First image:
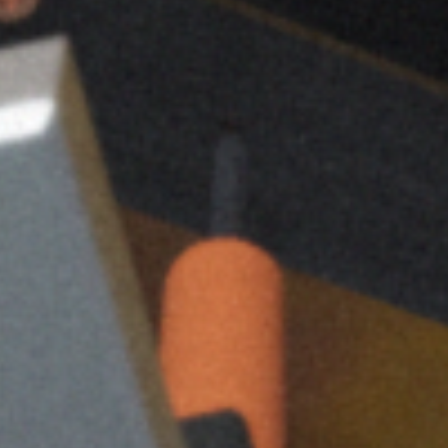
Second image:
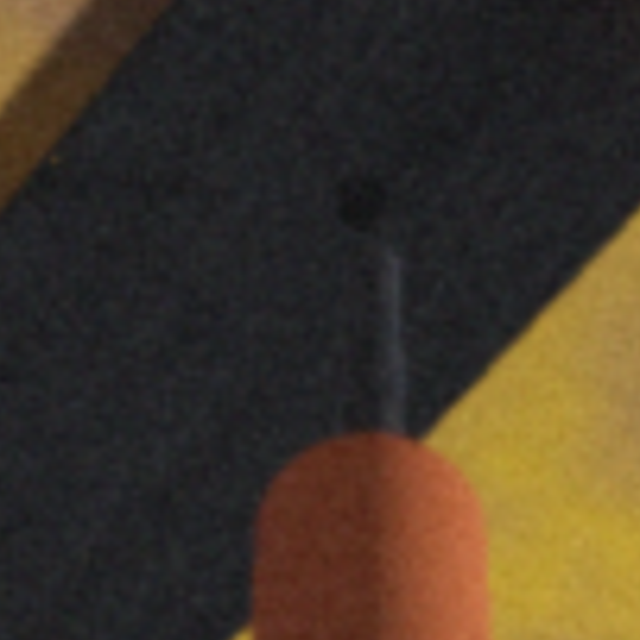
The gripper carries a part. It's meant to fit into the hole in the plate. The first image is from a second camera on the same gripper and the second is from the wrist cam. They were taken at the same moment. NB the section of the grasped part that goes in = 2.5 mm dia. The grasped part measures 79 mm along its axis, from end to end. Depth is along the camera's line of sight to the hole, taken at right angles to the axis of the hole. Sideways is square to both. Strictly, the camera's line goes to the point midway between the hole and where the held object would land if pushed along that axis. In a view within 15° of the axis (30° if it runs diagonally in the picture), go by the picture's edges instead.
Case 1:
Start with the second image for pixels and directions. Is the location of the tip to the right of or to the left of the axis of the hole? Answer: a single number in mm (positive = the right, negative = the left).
1.1
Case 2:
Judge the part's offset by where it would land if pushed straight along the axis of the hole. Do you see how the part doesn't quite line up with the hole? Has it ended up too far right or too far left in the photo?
It's ended up too far right.
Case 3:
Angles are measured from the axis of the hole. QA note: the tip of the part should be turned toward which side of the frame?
Right
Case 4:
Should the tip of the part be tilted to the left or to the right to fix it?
The tip should be tilted to the right.
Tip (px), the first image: (231, 135)
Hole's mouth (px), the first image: (233, 121)
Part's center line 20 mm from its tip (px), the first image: (227, 240)
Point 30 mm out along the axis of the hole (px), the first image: (236, 341)
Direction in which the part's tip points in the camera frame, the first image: [-0.04, -0.43, 0.90]
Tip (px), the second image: (370, 237)
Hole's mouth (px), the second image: (359, 202)
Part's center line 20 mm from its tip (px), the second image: (371, 433)
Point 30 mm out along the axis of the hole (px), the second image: (223, 482)
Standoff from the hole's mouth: 3.9 mm
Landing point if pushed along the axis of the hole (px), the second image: (385, 205)
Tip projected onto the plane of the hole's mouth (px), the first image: (230, 109)
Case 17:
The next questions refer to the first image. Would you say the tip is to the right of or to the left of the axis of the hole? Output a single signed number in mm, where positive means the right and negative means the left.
-0.2
